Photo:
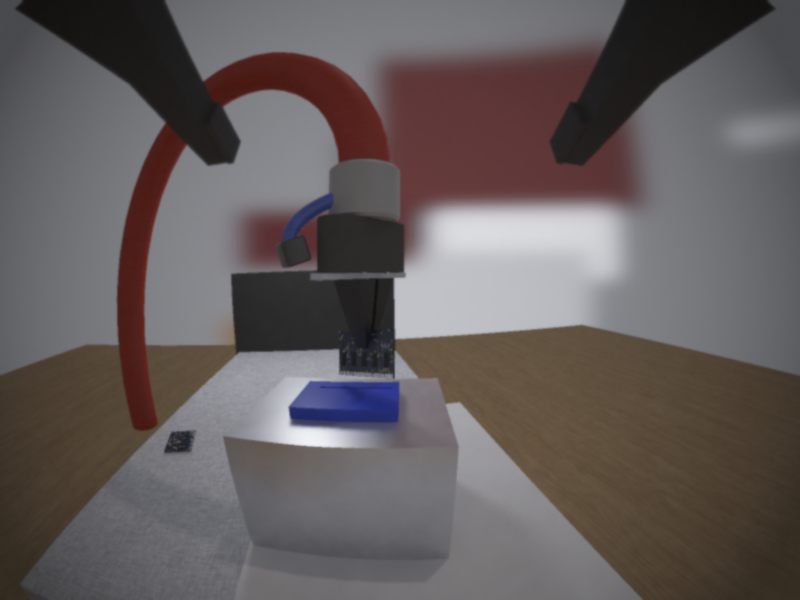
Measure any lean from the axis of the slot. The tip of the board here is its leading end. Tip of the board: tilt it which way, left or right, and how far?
2.0° to the right

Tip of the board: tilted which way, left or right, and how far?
2.0° to the left

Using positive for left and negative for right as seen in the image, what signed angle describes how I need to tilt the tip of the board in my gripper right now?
-2.0°

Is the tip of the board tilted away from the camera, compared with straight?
No

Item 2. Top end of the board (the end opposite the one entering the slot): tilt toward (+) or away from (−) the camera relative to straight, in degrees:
-12.9°

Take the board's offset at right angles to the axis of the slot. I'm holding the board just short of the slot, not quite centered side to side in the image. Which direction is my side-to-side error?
Rightward.

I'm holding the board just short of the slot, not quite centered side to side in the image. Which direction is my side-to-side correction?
Leftward.
